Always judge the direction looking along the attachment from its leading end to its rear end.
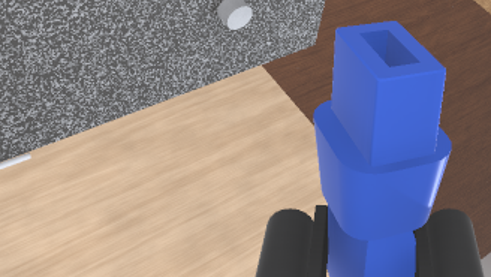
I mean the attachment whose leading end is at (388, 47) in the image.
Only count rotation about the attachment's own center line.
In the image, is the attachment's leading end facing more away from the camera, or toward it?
toward

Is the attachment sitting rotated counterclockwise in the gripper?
yes
